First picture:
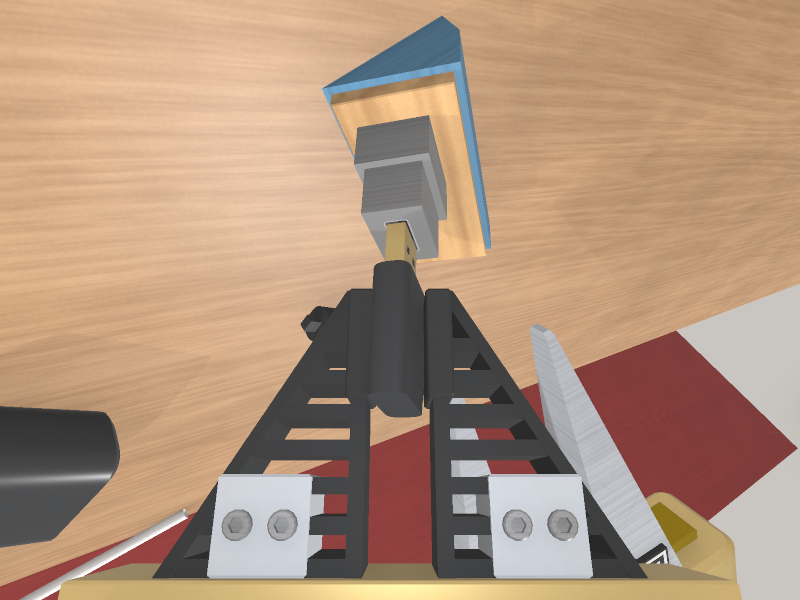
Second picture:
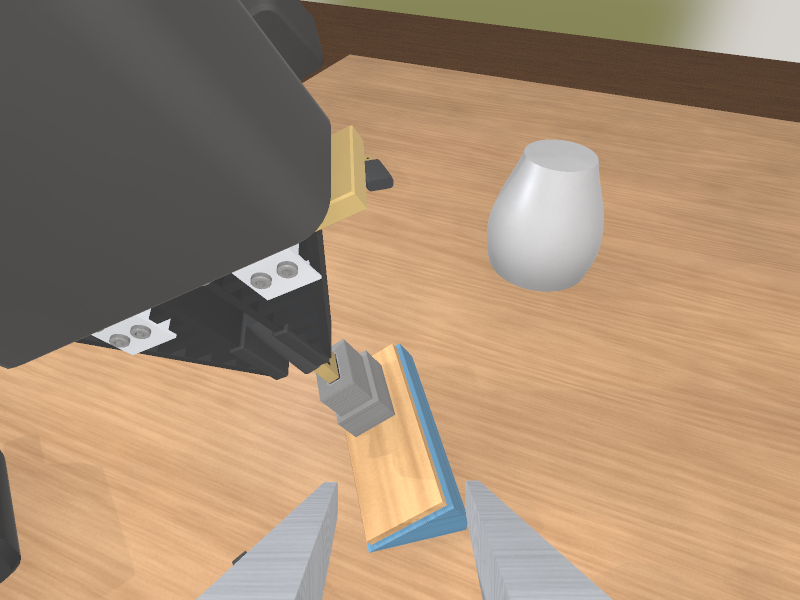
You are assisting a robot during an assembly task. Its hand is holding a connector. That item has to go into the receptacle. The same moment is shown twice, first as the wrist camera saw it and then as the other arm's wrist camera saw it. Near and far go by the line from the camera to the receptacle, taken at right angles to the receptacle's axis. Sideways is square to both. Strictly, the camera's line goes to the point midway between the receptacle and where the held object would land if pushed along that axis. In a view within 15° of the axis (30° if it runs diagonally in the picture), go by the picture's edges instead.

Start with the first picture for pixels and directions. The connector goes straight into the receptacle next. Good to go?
Yes. It's lined up and straight, so slide it straight in.
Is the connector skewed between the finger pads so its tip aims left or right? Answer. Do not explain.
right
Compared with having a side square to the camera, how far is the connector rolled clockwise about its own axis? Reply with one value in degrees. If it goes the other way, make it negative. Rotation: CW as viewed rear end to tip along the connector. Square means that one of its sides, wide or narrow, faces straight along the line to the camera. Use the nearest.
-15
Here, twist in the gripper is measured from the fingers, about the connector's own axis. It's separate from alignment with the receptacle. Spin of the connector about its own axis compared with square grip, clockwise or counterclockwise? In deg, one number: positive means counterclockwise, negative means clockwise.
14
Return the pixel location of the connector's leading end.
(402, 237)
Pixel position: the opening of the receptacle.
(402, 236)
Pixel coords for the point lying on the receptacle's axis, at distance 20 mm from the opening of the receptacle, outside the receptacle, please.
(399, 312)
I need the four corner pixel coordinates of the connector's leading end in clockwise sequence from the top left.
(386, 223), (405, 221), (416, 250), (399, 252)
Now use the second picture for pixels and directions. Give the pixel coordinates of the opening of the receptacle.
(332, 368)
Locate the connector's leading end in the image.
(331, 368)
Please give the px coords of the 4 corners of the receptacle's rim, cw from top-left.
(324, 359), (335, 352), (340, 378), (328, 385)
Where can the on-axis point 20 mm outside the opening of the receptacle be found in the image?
(297, 339)
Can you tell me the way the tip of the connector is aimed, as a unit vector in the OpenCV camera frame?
[0.49, 0.57, 0.66]
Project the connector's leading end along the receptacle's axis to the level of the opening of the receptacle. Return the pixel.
(332, 368)
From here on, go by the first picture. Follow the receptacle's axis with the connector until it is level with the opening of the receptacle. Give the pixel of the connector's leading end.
(402, 236)
